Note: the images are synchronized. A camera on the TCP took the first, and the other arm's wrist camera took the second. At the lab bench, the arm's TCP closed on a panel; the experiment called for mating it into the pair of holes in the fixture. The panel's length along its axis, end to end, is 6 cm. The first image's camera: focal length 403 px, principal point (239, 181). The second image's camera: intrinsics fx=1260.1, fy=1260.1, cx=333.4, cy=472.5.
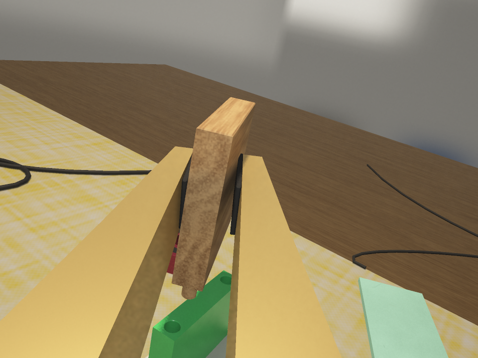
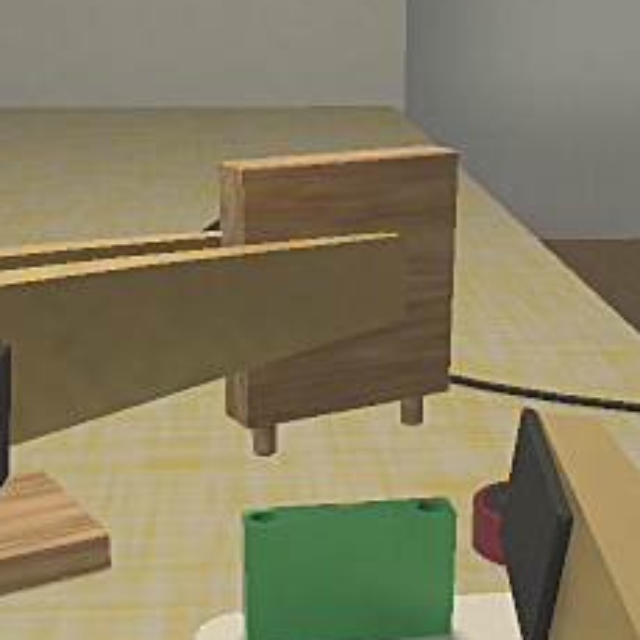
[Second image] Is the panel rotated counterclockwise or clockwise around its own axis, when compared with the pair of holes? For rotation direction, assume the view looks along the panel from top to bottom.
counterclockwise

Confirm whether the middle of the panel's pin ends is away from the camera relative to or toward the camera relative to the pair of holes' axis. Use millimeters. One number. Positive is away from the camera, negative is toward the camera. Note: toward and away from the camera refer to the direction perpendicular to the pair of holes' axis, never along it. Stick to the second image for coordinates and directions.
2

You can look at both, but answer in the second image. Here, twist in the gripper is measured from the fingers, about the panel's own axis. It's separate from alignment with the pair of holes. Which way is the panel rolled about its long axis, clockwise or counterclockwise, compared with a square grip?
clockwise
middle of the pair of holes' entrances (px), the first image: (202, 300)
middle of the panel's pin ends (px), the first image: (201, 265)
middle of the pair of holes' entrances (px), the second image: (348, 511)
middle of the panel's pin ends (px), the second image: (340, 438)
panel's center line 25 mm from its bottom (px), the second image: (341, 326)
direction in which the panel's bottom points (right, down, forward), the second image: [0.00, 0.93, 0.37]
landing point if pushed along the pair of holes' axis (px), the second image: (340, 507)
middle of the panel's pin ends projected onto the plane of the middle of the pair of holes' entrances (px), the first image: (195, 299)
